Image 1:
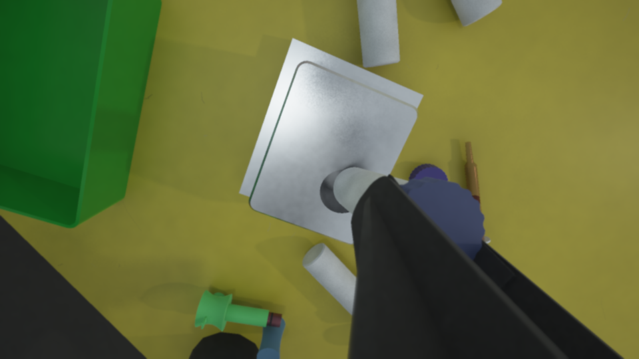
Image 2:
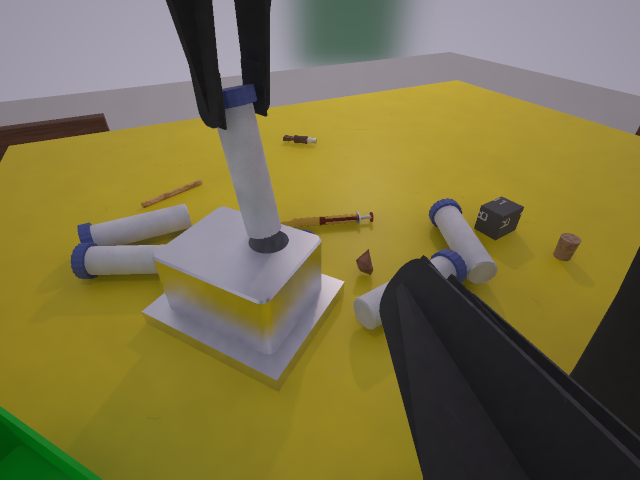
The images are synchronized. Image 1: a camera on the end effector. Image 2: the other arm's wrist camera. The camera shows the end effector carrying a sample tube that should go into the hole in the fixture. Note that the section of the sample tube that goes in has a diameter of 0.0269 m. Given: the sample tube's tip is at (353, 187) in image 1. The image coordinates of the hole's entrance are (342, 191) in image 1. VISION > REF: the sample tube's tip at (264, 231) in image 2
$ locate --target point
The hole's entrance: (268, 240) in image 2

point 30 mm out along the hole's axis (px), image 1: (347, 209)
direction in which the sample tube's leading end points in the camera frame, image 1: [-0.16, -0.11, 0.98]
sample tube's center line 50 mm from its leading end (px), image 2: (248, 168)
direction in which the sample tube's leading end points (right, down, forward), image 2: [0.17, 0.87, 0.46]
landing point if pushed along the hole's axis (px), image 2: (265, 235)
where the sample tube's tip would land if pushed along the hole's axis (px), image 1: (352, 185)

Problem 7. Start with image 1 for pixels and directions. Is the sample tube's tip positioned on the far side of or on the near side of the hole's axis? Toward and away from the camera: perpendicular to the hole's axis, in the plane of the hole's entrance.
near side

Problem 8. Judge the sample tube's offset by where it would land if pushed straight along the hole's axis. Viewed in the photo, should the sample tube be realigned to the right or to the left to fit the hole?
Left

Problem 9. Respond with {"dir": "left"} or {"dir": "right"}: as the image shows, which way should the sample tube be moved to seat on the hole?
{"dir": "left"}

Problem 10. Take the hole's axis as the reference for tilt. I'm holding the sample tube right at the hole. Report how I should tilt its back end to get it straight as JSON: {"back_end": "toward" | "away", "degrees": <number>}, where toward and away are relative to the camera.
{"back_end": "away", "degrees": 7}
